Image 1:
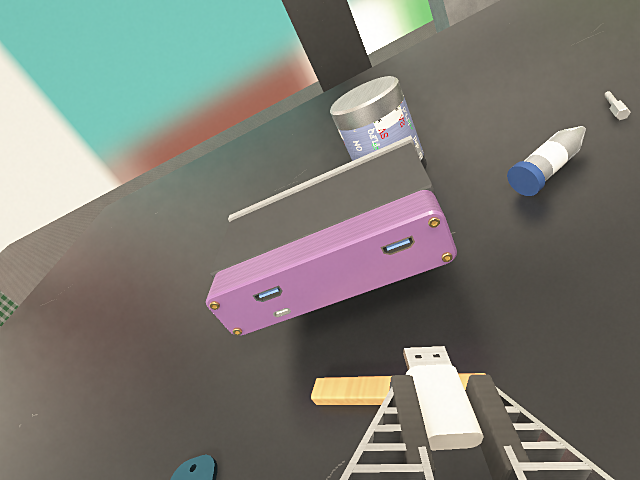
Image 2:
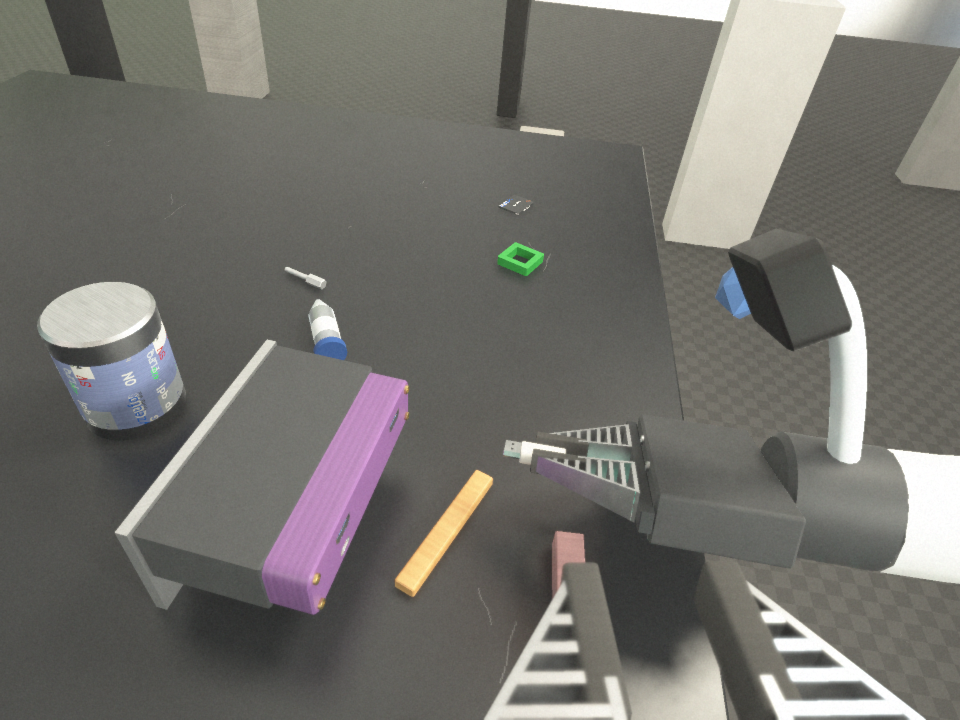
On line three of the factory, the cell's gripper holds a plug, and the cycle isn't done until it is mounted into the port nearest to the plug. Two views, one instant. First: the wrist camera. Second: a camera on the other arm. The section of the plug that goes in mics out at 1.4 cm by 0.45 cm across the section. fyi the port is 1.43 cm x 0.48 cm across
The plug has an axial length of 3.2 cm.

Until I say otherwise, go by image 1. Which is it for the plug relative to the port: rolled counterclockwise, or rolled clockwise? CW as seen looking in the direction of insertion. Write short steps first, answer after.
Across its tip, its midline runs from [403, 352] to [442, 350]
Matched to the port, that would run from [404, 357] to [442, 344]
So it's rolled about 26° clockwise
So: clockwise
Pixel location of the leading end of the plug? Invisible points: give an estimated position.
[423, 351]
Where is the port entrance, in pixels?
[398, 246]
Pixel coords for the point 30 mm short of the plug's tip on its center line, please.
[451, 433]
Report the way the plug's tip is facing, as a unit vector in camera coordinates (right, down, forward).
[-0.07, -0.55, 0.84]
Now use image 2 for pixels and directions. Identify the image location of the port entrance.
[394, 420]
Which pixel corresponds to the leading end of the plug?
[504, 448]
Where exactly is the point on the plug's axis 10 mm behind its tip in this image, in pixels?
[522, 452]
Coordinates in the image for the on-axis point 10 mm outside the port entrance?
[411, 424]
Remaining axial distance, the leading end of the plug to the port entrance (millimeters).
62.1 mm
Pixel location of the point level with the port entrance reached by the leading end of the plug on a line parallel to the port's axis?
[393, 422]
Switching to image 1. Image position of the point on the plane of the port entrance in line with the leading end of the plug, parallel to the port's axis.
[397, 247]
